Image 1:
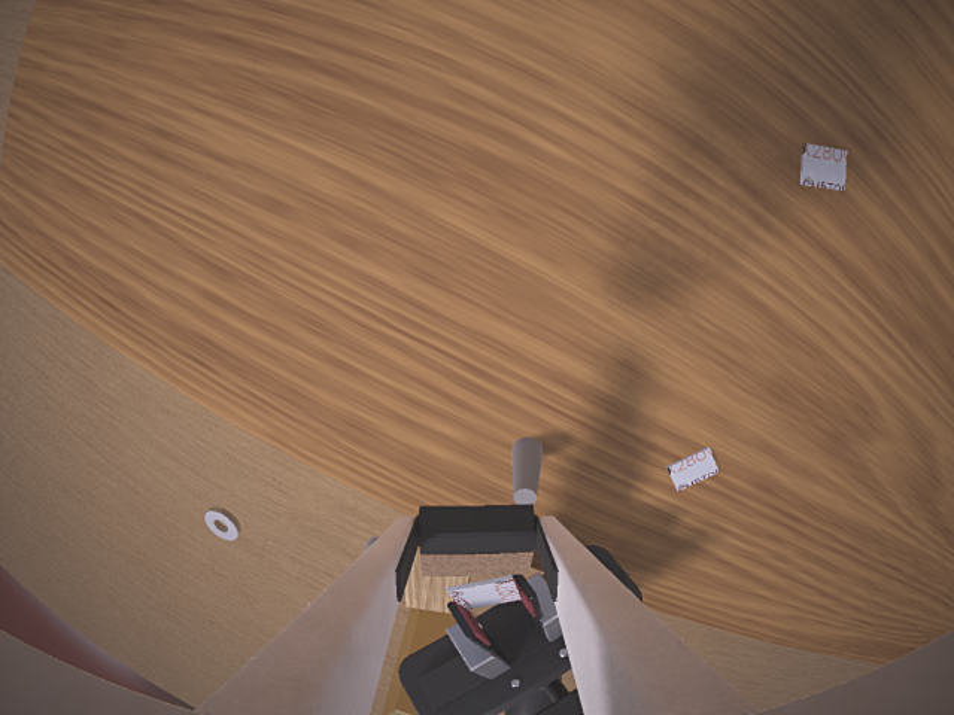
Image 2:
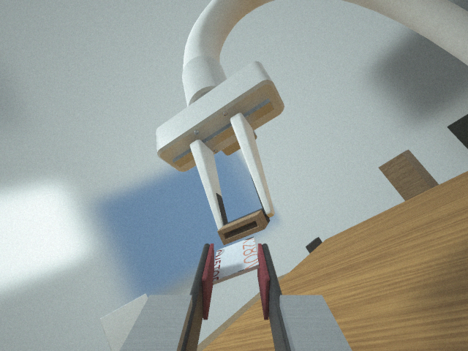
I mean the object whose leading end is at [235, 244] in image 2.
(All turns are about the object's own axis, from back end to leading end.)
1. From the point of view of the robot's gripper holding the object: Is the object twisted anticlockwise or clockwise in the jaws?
anticlockwise
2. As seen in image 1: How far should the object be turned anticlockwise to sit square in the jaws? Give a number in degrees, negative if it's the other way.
22
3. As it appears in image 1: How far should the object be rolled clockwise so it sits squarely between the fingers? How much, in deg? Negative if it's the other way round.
-22
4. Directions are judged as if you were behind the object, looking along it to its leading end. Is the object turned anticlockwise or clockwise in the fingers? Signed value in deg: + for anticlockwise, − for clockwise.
22
